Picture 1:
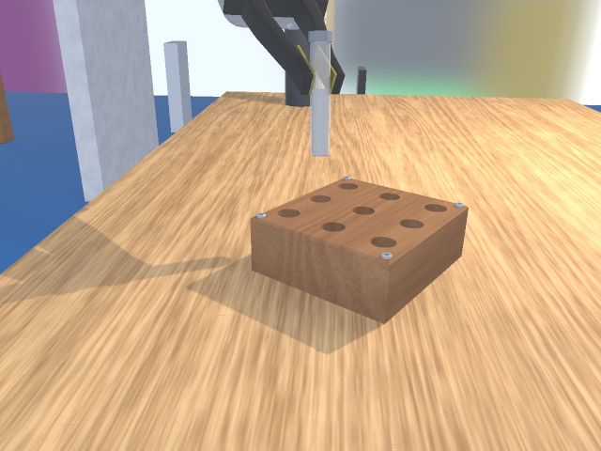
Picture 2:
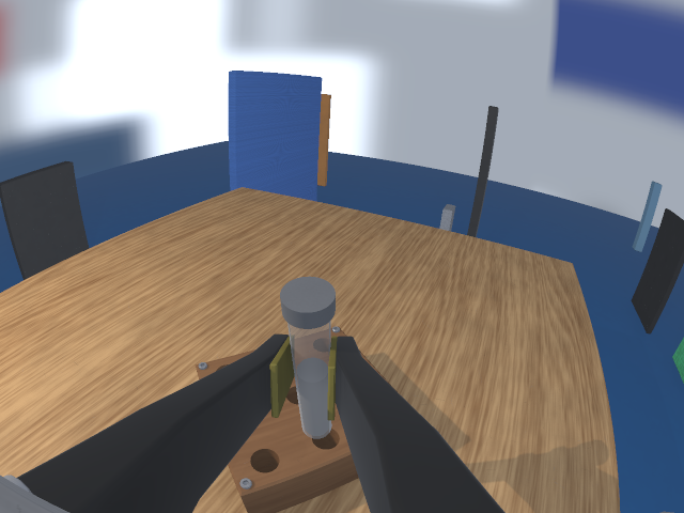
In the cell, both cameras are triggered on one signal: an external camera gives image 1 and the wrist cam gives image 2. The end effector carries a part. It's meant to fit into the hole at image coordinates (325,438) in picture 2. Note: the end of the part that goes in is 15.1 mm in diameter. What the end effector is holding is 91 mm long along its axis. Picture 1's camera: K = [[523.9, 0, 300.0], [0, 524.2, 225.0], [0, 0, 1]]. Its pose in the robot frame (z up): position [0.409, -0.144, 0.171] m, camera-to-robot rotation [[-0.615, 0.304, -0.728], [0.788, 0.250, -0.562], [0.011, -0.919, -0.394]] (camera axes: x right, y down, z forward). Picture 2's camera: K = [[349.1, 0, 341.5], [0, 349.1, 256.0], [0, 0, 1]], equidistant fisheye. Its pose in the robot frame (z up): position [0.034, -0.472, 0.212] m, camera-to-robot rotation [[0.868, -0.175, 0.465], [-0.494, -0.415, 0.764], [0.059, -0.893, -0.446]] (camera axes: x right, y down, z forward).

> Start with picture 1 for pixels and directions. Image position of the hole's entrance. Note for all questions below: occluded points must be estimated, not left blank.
(320, 198)
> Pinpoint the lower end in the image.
(320, 155)
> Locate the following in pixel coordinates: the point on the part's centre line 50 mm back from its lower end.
(320, 89)
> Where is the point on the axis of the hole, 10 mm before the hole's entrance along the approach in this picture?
(320, 186)
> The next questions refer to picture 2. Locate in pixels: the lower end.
(316, 426)
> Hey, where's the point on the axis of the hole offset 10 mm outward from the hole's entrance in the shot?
(326, 429)
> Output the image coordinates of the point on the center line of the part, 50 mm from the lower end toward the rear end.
(312, 370)
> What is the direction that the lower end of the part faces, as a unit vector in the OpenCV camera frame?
[-0.02, 0.82, 0.57]
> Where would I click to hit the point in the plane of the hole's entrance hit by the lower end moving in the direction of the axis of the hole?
(316, 456)
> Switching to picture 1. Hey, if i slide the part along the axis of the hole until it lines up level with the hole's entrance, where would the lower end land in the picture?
(319, 192)
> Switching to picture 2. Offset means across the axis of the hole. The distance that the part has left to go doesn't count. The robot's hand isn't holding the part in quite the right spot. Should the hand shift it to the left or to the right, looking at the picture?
It should shift it to the right.
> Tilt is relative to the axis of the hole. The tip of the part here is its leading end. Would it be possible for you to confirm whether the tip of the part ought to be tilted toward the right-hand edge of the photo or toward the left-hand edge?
It ought to be tilted toward the left-hand edge.
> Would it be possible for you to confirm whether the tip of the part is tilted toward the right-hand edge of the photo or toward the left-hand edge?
It is tilted toward the right-hand edge.
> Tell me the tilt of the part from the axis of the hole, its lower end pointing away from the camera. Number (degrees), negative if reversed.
8
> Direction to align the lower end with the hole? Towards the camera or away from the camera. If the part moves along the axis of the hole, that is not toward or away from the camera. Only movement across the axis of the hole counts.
Away
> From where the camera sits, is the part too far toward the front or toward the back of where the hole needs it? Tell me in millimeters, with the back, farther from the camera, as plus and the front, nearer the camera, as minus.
-13.5 mm
